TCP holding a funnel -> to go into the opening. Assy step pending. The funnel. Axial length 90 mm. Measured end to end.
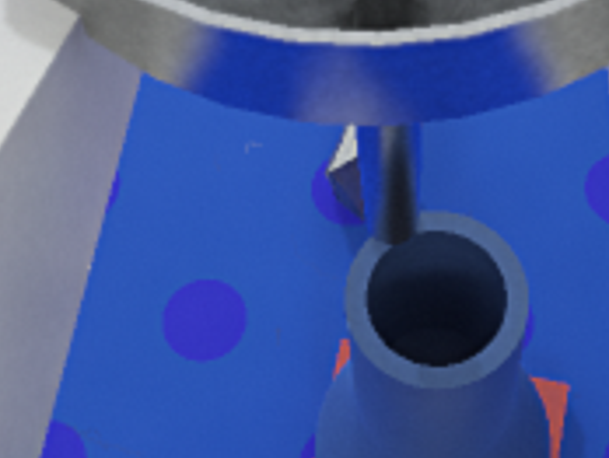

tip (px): (392, 219)
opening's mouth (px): (436, 297)
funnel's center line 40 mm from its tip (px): (385, 46)
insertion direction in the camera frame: [0.02, 0.56, 0.83]
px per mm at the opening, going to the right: 9.1
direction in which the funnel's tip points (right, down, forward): [0.02, 0.56, 0.83]
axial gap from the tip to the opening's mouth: 0 mm
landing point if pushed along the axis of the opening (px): (392, 220)
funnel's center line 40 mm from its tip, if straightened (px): (385, 46)
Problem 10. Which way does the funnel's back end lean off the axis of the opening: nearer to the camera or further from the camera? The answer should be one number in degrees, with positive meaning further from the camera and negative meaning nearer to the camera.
0.0
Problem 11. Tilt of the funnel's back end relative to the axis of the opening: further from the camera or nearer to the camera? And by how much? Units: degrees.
0.0°
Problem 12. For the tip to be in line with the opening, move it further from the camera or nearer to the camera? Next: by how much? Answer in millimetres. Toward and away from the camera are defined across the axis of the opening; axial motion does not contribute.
nearer, 9 mm
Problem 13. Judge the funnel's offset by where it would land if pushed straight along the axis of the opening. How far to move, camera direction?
9 mm toward the camera.
